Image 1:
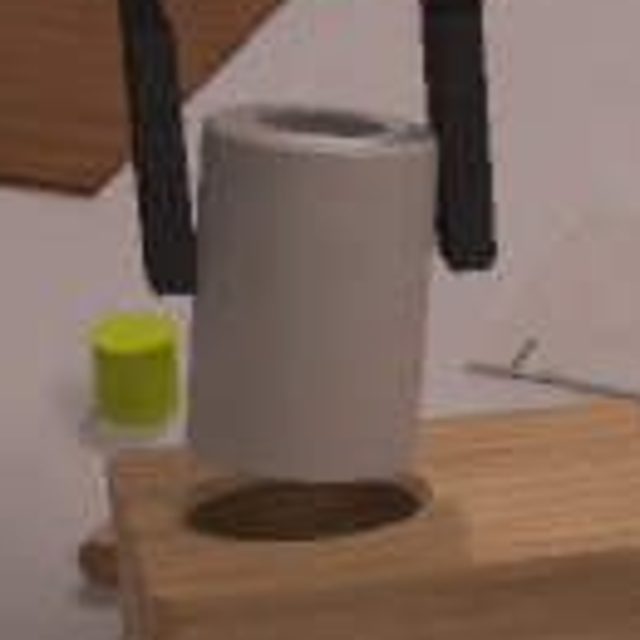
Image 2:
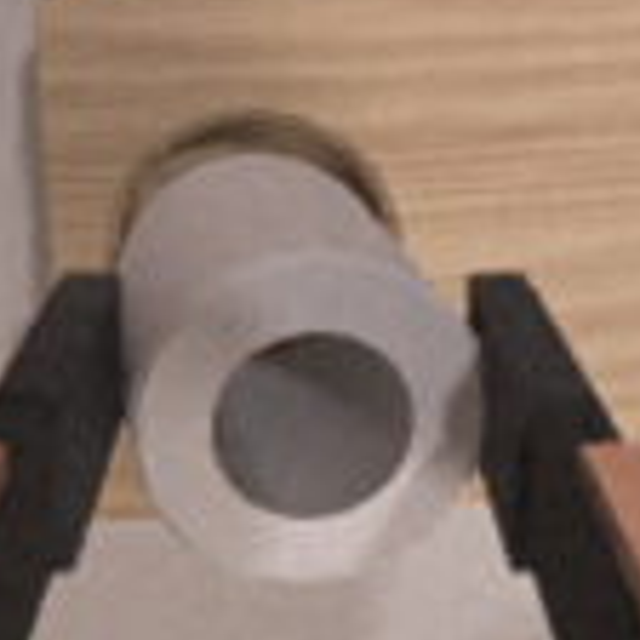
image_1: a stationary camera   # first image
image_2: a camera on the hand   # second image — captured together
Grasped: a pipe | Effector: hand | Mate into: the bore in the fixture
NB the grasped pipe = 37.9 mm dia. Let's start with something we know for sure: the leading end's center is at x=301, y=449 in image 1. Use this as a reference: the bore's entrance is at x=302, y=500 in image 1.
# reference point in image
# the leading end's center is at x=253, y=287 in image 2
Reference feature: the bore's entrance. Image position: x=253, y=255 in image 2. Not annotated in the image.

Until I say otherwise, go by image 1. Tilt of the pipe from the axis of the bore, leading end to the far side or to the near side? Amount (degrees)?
1° to the near side
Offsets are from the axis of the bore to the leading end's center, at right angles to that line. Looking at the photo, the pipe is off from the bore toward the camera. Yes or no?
Yes
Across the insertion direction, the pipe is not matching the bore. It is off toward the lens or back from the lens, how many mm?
Toward the lens, 2.1 mm.
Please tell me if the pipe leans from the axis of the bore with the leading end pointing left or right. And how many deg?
8° left
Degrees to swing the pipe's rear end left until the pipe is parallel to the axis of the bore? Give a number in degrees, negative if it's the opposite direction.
+8
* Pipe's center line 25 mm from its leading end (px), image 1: x=310, y=301
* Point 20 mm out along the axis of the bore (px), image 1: x=293, y=385
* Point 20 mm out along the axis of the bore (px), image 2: x=249, y=294
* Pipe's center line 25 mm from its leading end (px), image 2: x=276, y=342
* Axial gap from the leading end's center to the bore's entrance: 9.6 mm
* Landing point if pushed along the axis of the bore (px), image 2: x=255, y=269
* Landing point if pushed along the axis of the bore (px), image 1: x=305, y=504
